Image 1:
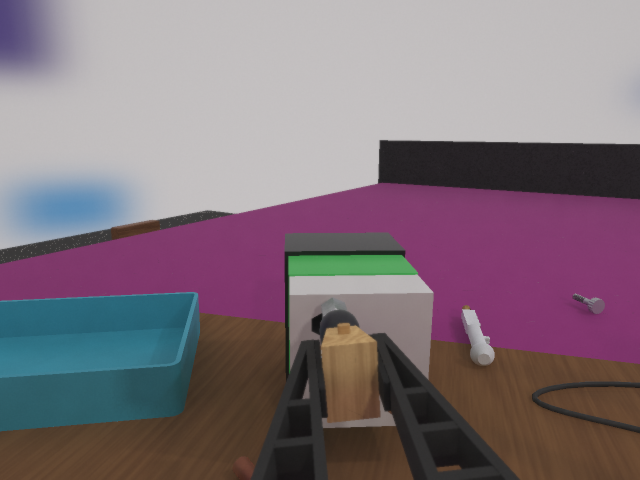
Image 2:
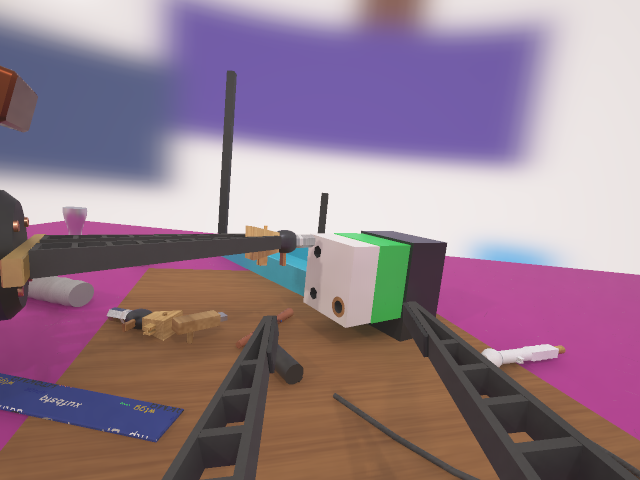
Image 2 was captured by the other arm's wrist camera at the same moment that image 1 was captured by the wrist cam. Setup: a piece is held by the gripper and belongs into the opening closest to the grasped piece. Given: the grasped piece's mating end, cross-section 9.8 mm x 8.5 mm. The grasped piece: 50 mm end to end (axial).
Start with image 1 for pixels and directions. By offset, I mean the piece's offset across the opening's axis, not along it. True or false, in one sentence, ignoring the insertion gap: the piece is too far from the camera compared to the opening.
False, it is not too far from the camera.

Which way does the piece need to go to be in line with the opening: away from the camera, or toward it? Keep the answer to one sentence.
It needs to go away from the camera.

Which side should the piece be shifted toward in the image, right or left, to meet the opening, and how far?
Left, 5 mm

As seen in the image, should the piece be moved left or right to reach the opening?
Left

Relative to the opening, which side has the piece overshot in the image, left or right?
Right

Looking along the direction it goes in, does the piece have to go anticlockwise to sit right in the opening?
No

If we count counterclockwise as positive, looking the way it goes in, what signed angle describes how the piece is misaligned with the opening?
5°
